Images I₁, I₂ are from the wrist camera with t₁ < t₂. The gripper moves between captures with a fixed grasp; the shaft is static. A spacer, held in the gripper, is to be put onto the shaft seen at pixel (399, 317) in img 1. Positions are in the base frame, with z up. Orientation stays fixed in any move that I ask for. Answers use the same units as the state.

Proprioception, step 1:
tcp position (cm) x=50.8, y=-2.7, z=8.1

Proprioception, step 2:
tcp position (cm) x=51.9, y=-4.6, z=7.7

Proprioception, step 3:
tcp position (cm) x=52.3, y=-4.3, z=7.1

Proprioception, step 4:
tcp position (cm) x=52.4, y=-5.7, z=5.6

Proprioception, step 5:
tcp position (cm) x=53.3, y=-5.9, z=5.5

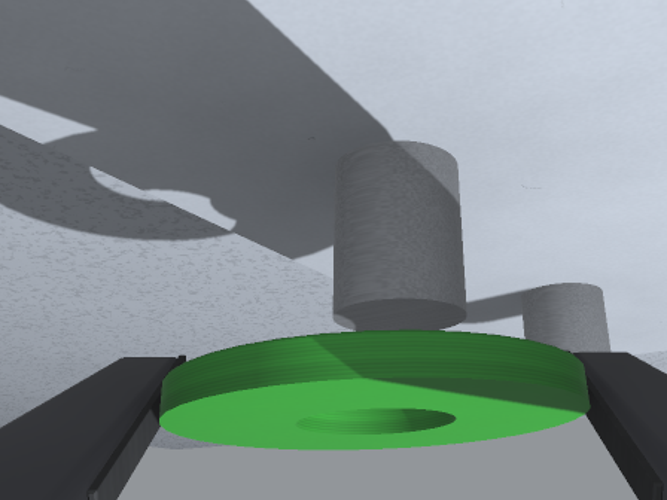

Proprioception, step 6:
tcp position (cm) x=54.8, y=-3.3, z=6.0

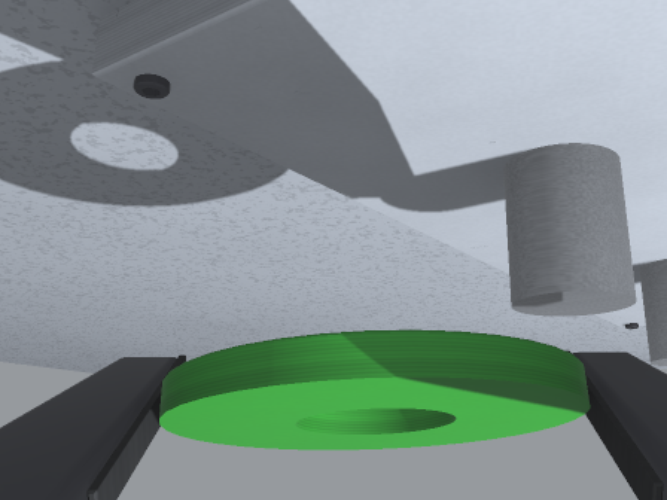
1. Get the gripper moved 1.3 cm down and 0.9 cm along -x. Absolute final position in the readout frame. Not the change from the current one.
x=53.9, y=-3.3, z=4.7
